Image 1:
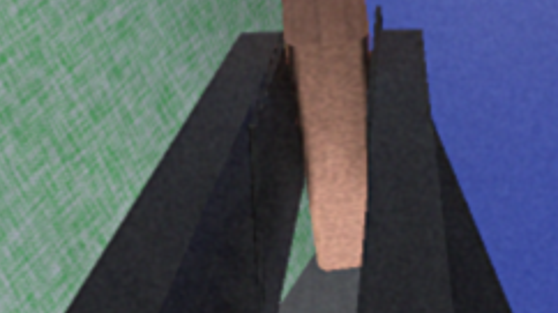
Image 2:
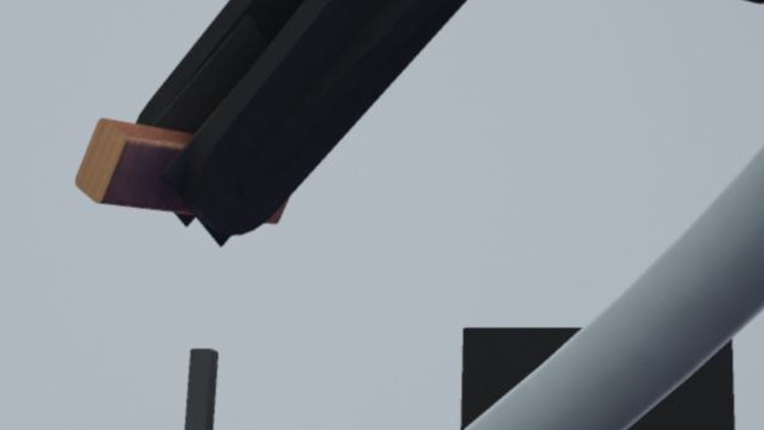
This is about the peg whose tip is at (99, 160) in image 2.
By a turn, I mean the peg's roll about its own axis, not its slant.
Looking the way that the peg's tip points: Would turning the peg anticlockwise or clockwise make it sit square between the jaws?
Clockwise
